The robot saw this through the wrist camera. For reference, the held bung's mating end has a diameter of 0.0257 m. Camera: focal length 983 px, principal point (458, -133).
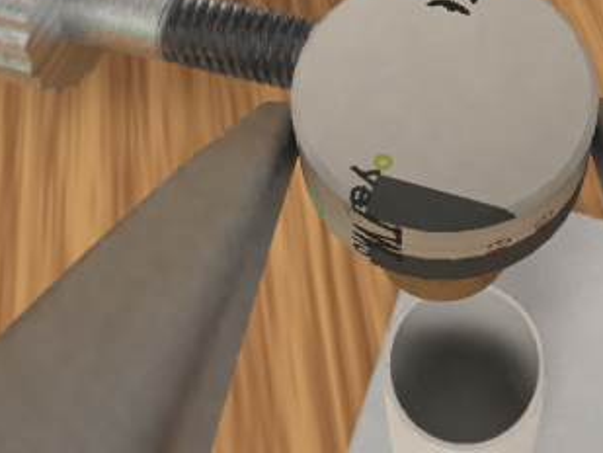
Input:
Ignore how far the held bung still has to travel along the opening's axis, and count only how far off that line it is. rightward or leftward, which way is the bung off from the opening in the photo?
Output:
leftward
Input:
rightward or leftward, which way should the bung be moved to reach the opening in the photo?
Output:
rightward
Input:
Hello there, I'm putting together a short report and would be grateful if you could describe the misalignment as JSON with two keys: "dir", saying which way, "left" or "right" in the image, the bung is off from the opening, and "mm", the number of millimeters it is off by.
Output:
{"dir": "left", "mm": 3.6}
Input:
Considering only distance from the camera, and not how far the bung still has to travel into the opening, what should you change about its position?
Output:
Move it closer to the camera
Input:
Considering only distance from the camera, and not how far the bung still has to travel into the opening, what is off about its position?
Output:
It is too far from the camera
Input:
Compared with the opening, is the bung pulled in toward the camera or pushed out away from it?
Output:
Pushed out
